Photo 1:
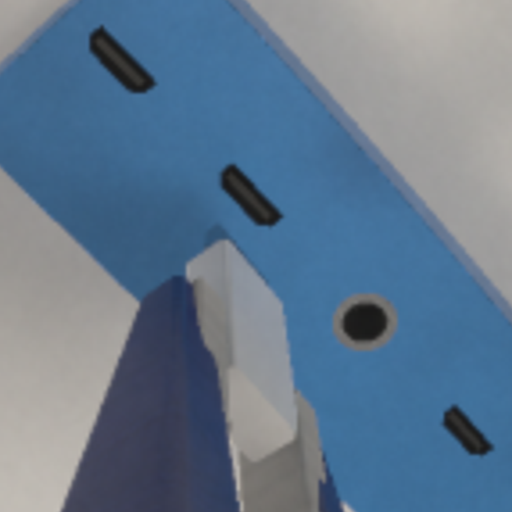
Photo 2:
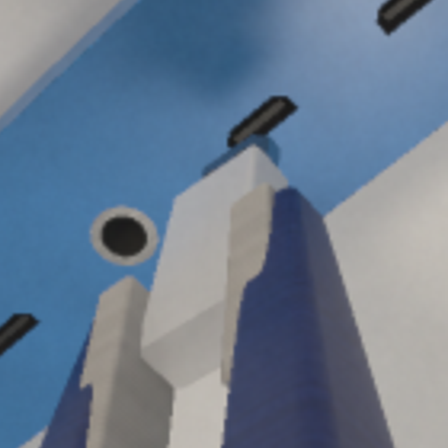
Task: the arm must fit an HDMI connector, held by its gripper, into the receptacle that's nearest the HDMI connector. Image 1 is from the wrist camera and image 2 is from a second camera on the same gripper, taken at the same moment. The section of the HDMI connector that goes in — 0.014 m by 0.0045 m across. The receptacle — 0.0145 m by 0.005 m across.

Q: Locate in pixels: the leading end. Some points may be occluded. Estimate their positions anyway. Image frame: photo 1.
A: [232, 258]
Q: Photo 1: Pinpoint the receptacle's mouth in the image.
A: [248, 197]
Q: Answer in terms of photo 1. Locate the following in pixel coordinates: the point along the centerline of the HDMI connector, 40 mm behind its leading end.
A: [242, 391]
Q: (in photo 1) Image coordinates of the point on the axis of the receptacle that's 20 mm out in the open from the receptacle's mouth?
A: [250, 243]
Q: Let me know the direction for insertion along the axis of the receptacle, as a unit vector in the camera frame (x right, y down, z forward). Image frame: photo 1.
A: [0.05, -0.47, 0.88]
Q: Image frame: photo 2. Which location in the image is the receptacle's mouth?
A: [259, 123]
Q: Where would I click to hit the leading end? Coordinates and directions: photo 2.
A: [236, 161]
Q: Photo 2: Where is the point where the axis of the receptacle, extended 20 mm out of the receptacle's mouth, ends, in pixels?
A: [255, 177]
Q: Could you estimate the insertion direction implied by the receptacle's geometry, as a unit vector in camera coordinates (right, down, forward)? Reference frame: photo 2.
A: [0.04, -0.51, 0.86]
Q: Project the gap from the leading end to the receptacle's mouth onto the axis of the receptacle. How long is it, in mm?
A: 20.1 mm
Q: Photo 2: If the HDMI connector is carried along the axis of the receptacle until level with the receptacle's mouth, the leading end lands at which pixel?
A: [242, 108]
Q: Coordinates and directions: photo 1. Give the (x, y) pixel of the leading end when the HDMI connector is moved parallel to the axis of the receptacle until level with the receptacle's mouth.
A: [232, 211]
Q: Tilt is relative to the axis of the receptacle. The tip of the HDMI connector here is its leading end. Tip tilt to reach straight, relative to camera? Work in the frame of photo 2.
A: 2° away from the camera.
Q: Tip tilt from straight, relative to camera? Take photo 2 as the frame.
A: 2° toward the camera.
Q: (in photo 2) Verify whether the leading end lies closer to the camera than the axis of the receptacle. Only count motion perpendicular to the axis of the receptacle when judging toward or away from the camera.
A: yes
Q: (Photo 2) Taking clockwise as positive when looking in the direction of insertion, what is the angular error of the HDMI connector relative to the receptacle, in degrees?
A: 4°
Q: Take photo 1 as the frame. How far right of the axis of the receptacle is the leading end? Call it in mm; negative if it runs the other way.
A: -3.1
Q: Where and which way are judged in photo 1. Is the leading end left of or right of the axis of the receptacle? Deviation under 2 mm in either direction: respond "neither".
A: left
